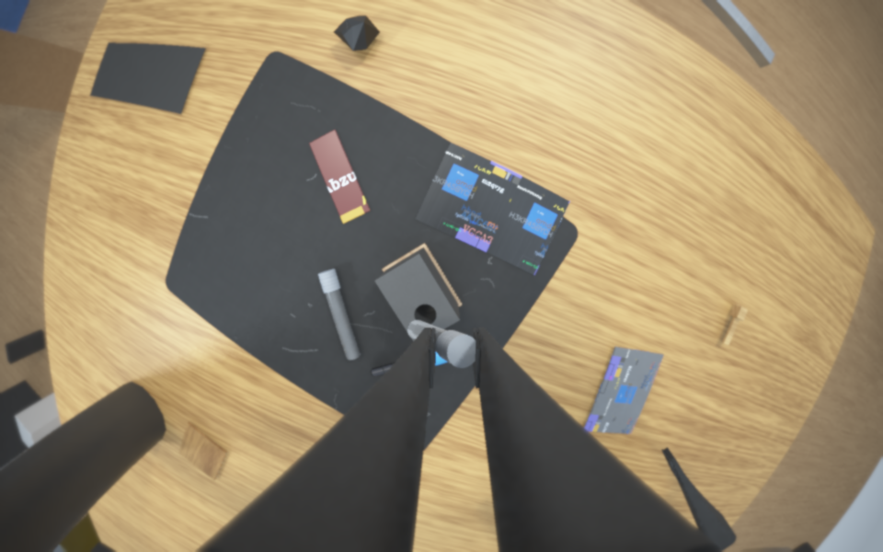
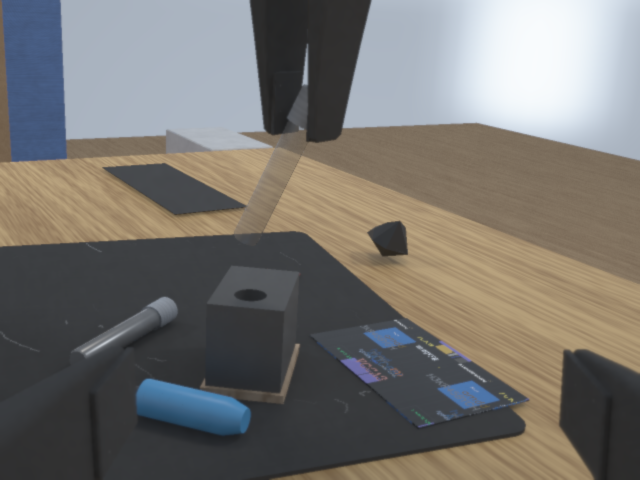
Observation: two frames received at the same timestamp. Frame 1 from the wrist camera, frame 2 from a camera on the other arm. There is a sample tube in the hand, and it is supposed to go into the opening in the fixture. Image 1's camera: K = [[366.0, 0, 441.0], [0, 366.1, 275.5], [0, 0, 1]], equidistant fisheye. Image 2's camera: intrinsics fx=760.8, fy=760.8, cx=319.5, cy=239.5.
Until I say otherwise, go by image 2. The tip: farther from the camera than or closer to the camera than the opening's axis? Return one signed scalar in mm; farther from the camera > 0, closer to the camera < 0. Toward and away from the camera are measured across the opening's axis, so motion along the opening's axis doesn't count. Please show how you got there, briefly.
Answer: Image 2: tip at (244, 239), opening at (250, 295)
Image 1: tip at (416, 329), opening at (425, 314)
Let g be the gap along the axis, d the offset away from image 2's camera, and s the offset to the right in image 2
s ≈ -2.9 mm
In image 2 it looks 20.9 mm out along the axis: 0.93 g + 0.37 d = 20.9
In image 1 it looks -2.7 mm across the axis (right is positive): -0.81 d + 0.58 s = -2.7
Solving: g = 22.0 mm, d = 1.3 mm
=> 1.3
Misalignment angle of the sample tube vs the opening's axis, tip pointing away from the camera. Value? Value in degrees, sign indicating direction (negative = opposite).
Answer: 5
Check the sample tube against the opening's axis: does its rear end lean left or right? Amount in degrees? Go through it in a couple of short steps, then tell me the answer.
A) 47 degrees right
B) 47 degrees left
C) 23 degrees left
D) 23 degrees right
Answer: Tip at (244, 239)
50 mm back along its center line: (303, 121)
If it were straight, that would be at (249, 105)
The difference has a component of 54.5 px right
At about 2.81 px/mm, that's 54.5 / 2.81 = 19.4 mm
Its rear end leans asin(19.4 / 50) = 23° that way, so its tip points left
=> D
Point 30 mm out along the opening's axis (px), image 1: (421, 333)
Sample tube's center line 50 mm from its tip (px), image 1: (451, 345)
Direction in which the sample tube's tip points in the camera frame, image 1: [-0.32, 0.01, 0.95]
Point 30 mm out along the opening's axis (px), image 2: (253, 220)
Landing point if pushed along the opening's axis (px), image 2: (243, 293)
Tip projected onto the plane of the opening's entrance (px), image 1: (419, 316)
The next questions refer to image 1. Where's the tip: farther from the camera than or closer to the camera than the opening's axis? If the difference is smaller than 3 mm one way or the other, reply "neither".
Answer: neither
